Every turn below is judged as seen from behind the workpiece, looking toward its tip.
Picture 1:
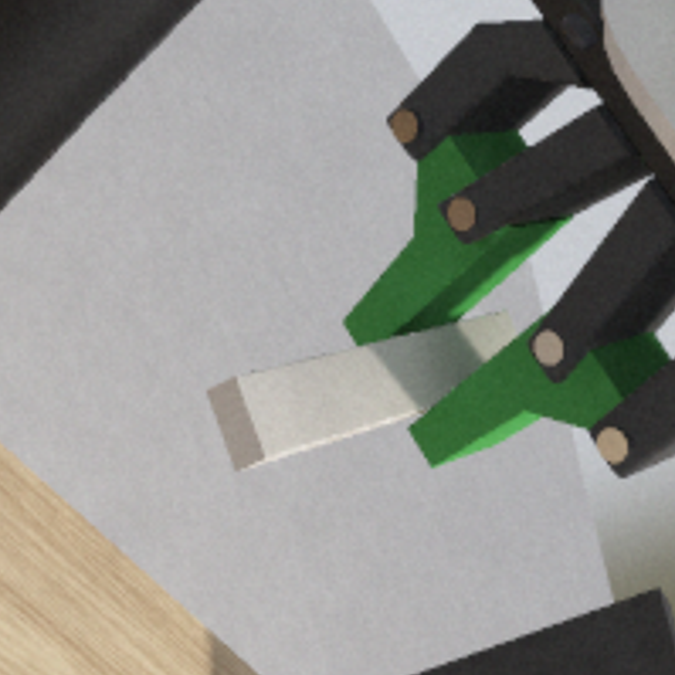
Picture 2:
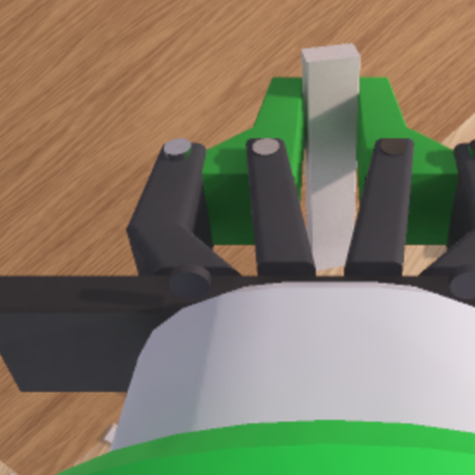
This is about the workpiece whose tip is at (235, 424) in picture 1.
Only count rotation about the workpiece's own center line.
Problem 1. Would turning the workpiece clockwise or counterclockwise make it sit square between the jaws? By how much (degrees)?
13.6 degrees clockwise
